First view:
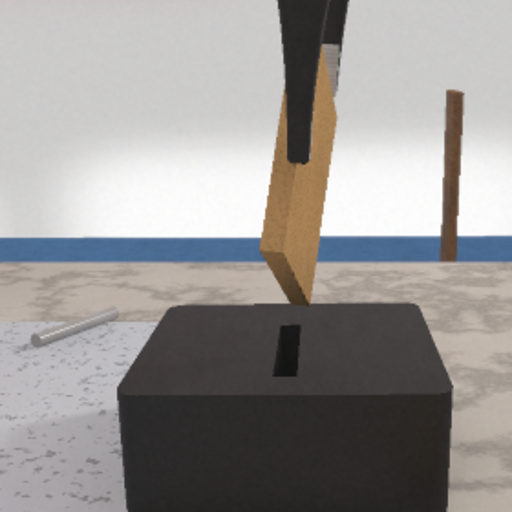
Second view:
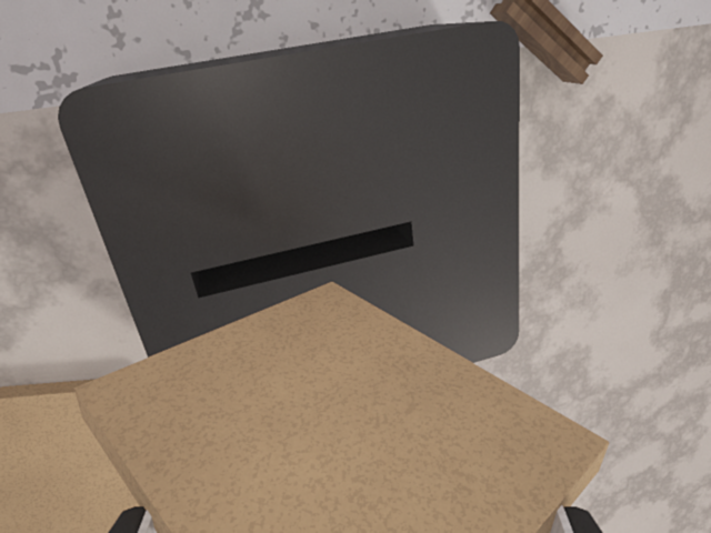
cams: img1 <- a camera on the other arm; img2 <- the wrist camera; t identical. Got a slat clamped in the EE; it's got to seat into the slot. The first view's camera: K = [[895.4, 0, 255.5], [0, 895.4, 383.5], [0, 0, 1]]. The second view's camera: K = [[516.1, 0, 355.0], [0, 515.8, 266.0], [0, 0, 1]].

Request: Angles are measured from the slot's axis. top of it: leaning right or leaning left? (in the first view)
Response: right
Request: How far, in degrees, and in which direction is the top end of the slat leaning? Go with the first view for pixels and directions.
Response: 9° to the right
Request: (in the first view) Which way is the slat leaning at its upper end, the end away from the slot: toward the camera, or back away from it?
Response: Back away from it
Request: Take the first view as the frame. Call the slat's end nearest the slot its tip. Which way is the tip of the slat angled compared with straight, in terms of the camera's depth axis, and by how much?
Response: Toward the camera, 27°
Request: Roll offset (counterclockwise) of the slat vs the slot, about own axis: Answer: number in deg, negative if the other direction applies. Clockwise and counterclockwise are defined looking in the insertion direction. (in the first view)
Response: -8
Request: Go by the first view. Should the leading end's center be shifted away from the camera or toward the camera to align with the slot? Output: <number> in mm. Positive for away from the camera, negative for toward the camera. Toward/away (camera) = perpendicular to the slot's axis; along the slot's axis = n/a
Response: 24
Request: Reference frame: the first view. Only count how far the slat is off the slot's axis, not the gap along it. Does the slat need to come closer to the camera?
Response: No.
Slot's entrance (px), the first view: (288, 348)
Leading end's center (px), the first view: (287, 281)
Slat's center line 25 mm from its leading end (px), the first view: (298, 205)
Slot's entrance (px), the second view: (307, 258)
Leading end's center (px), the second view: (225, 338)
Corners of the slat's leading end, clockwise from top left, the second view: (73, 387), (331, 281), (331, 304), (81, 416)
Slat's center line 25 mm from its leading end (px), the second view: (296, 398)
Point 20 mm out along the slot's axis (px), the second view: (322, 290)
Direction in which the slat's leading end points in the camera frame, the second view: [-0.69, -0.36, 0.63]
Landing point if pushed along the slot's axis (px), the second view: (221, 282)
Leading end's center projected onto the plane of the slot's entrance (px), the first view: (288, 369)
